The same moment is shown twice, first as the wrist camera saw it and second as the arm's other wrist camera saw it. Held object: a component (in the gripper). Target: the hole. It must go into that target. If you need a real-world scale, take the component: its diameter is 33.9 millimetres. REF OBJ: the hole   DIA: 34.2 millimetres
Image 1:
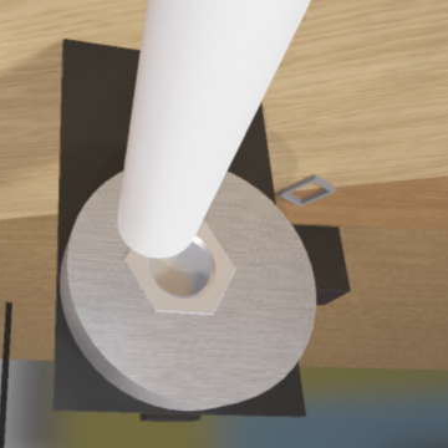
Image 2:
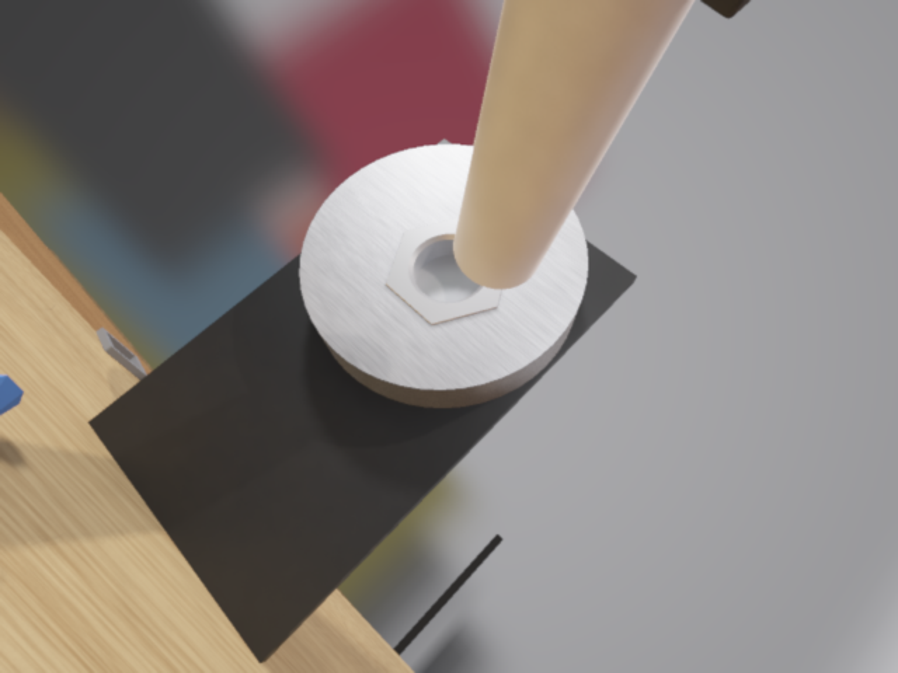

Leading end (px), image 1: (156, 221)
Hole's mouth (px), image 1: (181, 263)
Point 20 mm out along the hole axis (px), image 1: (196, 248)
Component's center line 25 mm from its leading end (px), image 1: (166, 190)
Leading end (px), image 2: (497, 248)
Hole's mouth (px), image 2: (448, 267)
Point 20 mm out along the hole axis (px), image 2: (447, 242)
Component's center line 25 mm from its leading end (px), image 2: (510, 214)
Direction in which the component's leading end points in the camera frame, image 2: [-0.07, 0.31, 0.95]
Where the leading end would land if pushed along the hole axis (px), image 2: (493, 302)
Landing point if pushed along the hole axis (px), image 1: (129, 260)

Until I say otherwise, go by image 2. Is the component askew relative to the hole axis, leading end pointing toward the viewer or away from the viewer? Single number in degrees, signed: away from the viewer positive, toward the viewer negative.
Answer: +7

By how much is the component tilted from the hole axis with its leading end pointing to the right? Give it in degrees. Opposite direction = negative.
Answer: -8

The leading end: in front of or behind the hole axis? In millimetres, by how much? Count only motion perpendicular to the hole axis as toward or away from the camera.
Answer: 19.1 mm in front

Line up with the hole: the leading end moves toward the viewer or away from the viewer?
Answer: Away

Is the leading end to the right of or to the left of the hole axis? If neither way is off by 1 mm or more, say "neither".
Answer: Right

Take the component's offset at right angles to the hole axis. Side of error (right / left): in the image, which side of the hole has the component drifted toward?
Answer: Right
